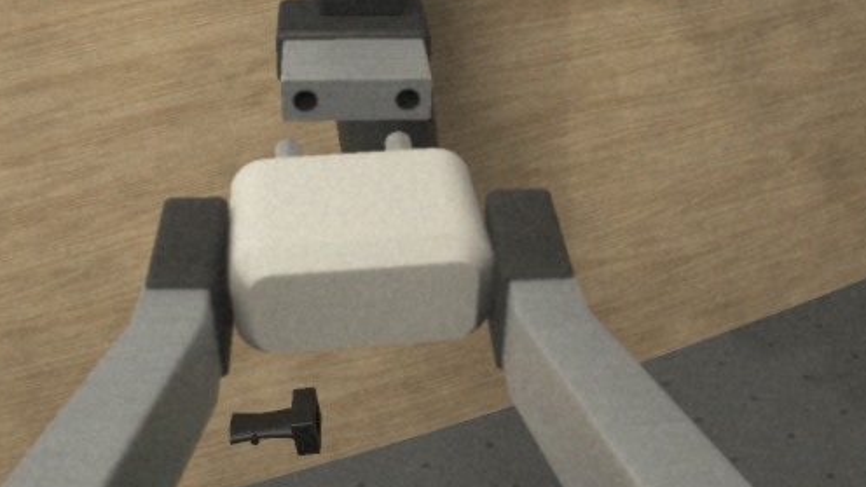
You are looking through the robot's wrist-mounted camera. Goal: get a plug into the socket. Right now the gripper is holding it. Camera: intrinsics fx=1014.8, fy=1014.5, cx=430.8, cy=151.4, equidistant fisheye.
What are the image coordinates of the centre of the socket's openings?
(356,100)
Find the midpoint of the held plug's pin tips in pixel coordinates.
(342,144)
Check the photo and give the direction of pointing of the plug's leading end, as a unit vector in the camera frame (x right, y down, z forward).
[-0.14, -0.56, 0.82]
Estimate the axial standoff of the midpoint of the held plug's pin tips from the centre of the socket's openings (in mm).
14.7 mm
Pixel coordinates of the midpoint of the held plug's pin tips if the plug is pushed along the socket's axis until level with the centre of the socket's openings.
(340,101)
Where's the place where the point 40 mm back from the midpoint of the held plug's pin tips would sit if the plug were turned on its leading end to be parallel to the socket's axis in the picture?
(351,297)
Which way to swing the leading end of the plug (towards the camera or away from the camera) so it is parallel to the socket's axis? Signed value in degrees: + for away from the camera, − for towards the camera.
1
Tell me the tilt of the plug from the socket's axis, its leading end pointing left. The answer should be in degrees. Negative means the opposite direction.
3
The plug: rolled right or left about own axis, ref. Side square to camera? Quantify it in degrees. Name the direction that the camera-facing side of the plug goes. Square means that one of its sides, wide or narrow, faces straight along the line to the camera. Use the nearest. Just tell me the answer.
Right, 5 deg
